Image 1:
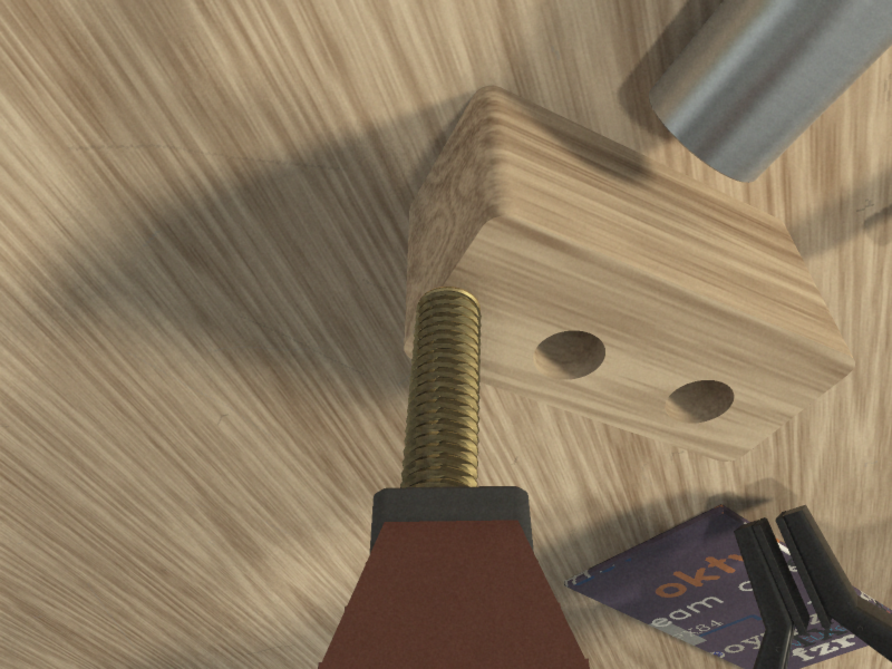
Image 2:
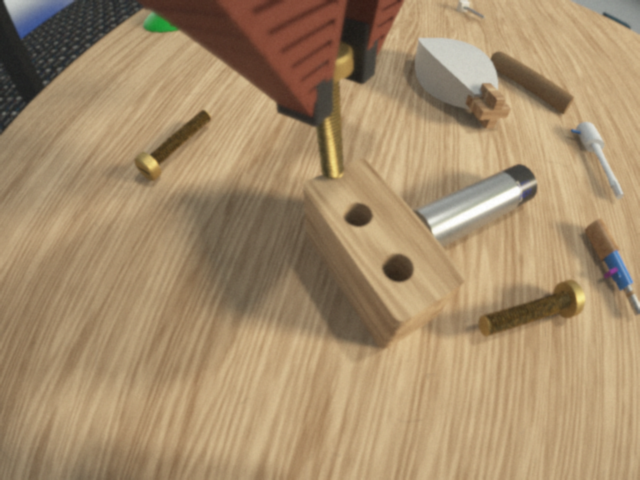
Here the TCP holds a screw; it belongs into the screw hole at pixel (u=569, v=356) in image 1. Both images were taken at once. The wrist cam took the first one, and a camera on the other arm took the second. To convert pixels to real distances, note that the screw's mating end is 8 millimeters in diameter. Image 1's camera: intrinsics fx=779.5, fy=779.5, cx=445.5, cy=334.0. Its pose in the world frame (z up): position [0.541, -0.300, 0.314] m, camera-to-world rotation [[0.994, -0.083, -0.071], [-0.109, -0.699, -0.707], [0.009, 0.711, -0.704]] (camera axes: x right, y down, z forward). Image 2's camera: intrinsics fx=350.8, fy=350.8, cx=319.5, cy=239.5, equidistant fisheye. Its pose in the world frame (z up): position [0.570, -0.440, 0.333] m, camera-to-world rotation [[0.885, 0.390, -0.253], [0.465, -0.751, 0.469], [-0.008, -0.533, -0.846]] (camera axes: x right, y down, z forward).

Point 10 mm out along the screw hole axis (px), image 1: [579, 415]

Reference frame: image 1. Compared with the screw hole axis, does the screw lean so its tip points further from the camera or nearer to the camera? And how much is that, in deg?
3.0° nearer
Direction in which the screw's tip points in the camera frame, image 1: [0.04, -0.75, 0.66]
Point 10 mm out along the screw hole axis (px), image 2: [360, 194]

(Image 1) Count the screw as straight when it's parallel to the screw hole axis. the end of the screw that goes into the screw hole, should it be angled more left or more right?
left
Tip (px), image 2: [332, 171]
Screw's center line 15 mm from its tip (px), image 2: [329, 139]
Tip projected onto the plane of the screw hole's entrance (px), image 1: [448, 300]
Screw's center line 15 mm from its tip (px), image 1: [443, 407]

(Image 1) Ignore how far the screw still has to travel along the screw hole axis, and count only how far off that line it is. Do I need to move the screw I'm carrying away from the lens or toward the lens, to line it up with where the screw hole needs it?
I need to move it away from the lens.

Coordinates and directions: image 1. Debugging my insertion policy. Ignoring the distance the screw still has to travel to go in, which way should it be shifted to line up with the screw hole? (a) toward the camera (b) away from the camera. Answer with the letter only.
b
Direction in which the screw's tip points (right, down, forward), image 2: [0.08, 0.51, 0.85]
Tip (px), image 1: [448, 307]
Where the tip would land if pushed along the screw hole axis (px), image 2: [332, 174]
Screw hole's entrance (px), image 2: [357, 214]

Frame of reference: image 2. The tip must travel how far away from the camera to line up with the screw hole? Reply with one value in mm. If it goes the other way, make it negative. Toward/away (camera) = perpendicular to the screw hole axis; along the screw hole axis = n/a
-16

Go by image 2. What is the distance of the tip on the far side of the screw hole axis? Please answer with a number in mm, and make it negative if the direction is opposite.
16
